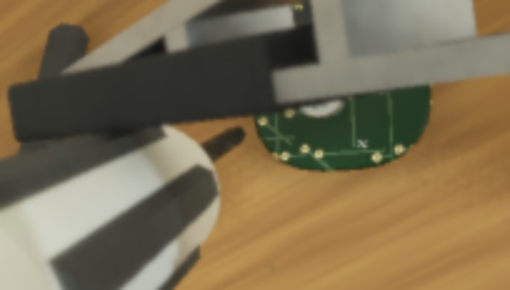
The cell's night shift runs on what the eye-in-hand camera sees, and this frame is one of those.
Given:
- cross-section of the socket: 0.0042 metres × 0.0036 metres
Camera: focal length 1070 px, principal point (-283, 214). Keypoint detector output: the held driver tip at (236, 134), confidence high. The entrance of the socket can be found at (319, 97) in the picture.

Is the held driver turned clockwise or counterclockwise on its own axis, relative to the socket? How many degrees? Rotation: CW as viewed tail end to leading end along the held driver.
Hard to tell from this view: probably between 3.0 deg clockwise and 29.0 deg counterclockwise. A closer look or another angle would help.

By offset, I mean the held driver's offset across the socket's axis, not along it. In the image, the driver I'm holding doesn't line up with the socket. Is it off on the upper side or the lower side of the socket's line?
lower

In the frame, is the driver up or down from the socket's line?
It's down from the line in the frame.

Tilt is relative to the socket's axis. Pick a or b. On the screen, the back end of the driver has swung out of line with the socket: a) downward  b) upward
a

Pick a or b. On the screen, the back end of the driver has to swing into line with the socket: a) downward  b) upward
b
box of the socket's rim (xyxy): [306, 86, 331, 108]
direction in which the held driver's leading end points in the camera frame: [0.53, -0.14, 0.84]
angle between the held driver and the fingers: 50.3 deg

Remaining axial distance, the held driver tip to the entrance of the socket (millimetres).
Hard to tell from nearly end-on: roughly 0 to 22 mm. A side view would help.
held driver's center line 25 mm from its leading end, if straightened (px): (200, 133)
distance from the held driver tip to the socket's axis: 12 mm
